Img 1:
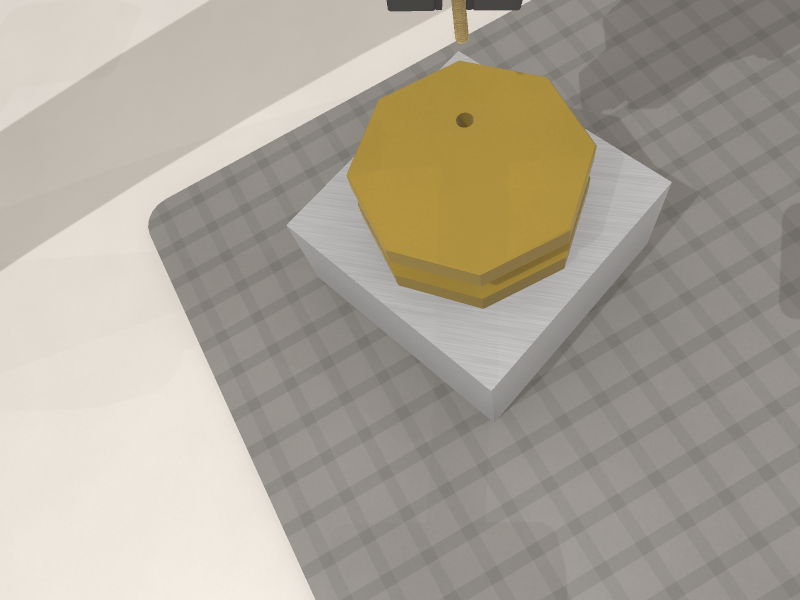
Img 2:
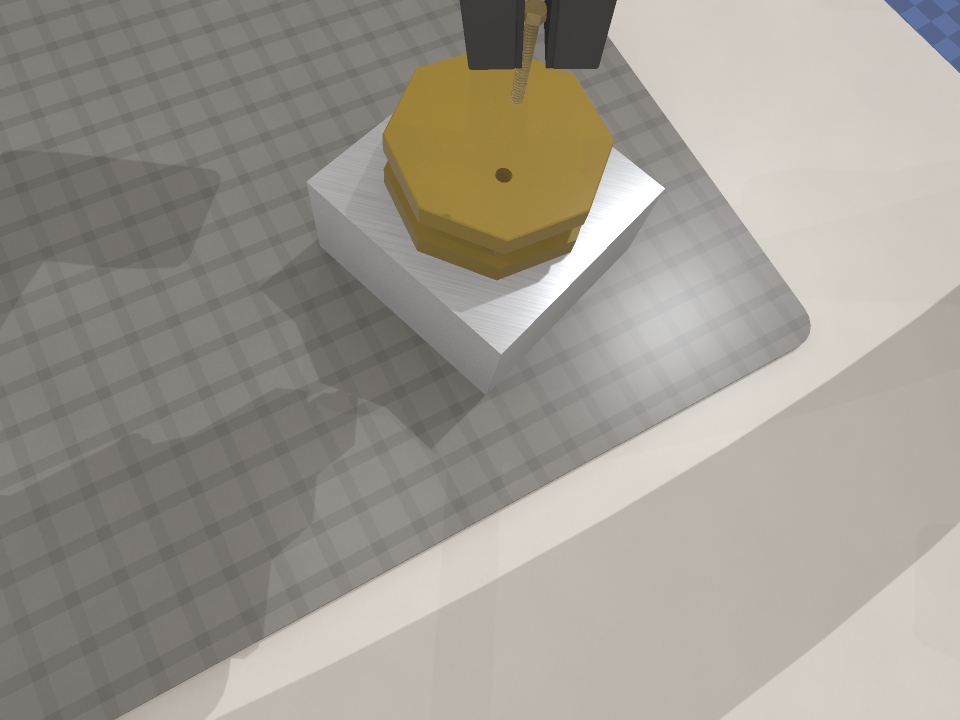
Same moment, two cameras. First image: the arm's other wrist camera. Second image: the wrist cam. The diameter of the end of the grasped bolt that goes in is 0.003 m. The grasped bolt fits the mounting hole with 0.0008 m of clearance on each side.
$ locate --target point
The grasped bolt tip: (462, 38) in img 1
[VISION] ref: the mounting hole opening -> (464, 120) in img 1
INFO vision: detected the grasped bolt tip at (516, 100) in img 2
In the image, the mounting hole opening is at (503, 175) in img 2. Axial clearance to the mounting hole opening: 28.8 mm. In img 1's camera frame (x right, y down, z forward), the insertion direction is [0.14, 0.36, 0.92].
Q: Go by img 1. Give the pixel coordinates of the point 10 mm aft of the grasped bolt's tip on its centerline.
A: (459, 6)
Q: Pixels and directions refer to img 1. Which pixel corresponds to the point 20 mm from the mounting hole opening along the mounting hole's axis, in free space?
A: (459, 67)
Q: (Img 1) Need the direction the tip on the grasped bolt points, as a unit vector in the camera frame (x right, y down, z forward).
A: [0.14, 0.29, 0.95]
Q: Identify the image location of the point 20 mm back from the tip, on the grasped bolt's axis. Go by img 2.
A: (532, 24)
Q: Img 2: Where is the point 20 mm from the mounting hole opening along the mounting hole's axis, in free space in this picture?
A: (515, 124)
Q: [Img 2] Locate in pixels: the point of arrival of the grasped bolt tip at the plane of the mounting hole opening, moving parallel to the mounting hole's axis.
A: (499, 176)
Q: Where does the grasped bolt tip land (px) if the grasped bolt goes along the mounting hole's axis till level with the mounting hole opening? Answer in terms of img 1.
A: (469, 118)
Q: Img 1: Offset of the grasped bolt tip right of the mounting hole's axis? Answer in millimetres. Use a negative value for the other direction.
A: +1
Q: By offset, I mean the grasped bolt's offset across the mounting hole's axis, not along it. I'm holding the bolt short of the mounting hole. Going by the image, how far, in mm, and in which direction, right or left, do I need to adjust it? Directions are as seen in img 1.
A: 1 mm, left
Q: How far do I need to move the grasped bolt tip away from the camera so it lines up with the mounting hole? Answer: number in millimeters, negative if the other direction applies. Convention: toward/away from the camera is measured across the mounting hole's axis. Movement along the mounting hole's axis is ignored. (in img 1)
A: 0
